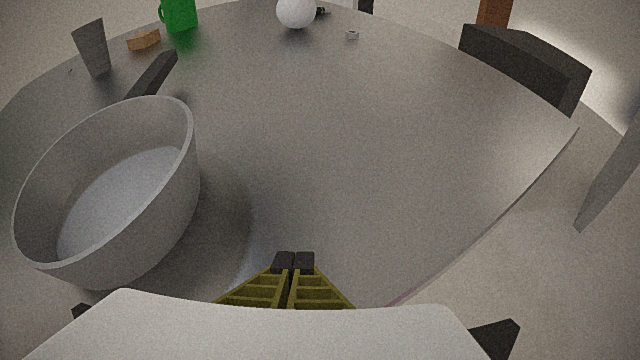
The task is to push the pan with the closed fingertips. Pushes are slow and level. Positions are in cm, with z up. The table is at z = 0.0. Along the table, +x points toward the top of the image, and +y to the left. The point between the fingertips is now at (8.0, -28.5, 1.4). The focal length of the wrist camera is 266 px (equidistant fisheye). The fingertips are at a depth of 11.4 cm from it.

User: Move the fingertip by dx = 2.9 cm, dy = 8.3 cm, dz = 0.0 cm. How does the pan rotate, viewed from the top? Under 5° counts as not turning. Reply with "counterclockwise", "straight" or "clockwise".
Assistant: straight

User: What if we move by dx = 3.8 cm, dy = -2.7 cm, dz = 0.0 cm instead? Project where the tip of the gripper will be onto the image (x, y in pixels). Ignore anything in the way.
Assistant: (350, 202)
